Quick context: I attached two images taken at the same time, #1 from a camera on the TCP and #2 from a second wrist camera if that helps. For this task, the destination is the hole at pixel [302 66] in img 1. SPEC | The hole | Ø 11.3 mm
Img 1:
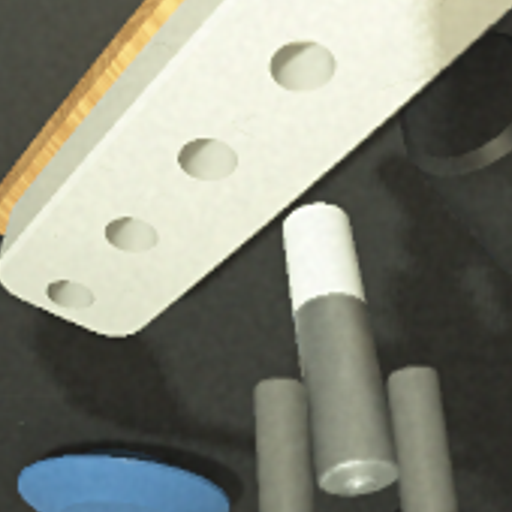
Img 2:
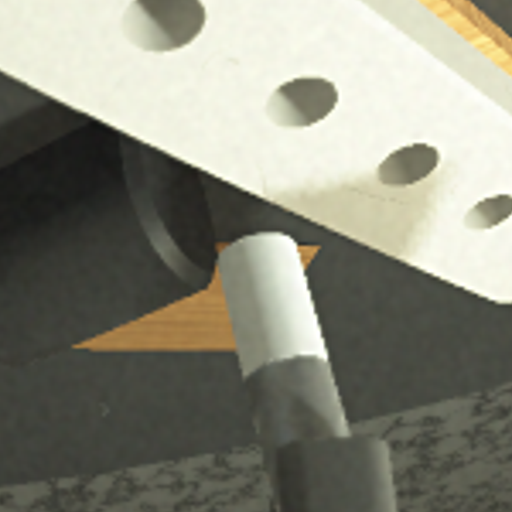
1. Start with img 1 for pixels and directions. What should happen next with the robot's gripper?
Swing the gripped cell's back end 3.8 degrees to the left, pivoting on its tip. Shift the gripped cell 12.3 mm toward the viewer. Then slide it straight in.
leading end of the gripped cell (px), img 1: (315, 224)
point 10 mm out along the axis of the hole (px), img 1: (305, 104)
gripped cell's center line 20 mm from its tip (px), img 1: (333, 328)
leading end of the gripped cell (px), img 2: (256, 252)
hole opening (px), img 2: (301, 103)
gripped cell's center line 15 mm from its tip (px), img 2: (282, 355)
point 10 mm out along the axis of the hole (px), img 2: (318, 153)
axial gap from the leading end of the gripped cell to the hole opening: 24.9 mm
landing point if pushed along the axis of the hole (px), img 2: (220, 114)
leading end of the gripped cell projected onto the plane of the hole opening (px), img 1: (308, 120)
